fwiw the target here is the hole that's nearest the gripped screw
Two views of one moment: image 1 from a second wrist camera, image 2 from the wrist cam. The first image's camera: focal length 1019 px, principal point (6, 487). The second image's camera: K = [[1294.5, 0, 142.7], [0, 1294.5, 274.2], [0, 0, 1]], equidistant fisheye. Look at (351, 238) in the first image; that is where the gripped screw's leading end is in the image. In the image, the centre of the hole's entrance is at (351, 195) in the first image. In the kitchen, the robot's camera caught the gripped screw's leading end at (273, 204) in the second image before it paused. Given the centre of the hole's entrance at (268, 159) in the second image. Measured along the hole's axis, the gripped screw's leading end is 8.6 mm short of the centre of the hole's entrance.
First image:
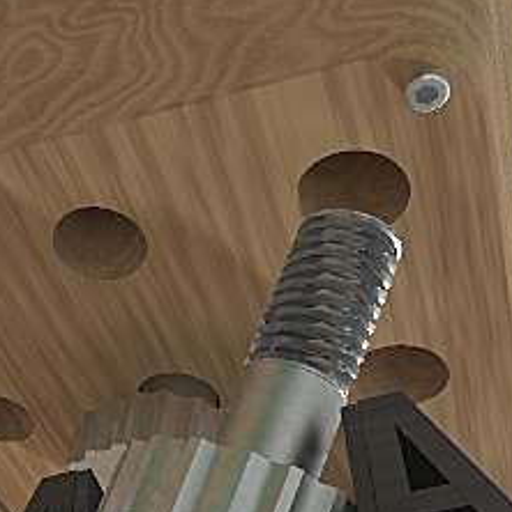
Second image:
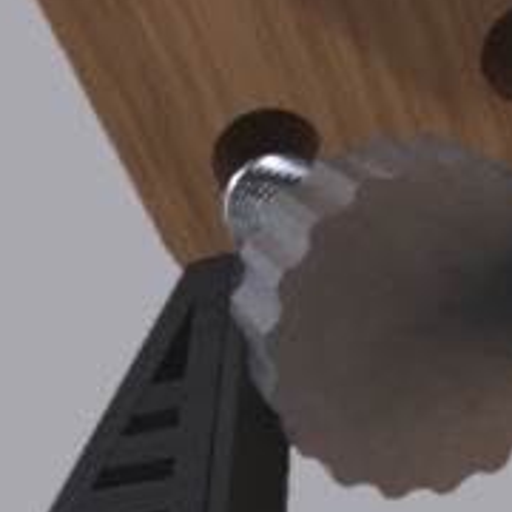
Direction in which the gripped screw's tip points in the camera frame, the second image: [-0.21, -0.29, 0.94]
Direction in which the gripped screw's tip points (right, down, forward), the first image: [0.40, -0.89, 0.24]
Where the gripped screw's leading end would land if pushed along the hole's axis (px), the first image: (356, 188)
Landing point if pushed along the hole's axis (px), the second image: (265, 167)
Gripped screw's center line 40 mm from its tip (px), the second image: (421, 321)

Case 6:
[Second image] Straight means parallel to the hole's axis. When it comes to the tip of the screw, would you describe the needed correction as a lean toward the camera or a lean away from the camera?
Toward

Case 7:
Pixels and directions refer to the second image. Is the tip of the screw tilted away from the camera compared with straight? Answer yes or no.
yes

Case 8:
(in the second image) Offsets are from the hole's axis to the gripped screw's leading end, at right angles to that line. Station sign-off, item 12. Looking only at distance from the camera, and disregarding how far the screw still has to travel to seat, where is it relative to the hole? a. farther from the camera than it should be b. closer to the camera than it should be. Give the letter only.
a

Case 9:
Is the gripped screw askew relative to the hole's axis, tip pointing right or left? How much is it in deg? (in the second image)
Left, 14°
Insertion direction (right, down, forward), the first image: [0.25, -0.82, 0.52]
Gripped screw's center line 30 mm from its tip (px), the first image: (261, 470)
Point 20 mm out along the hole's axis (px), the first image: (338, 317)

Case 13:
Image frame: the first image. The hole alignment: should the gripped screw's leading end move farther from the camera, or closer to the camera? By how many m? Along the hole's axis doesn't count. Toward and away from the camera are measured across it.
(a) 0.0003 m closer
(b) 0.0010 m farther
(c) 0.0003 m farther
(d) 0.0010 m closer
b

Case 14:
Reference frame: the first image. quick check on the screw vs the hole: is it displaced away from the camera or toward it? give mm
toward the camera, 1.0 mm
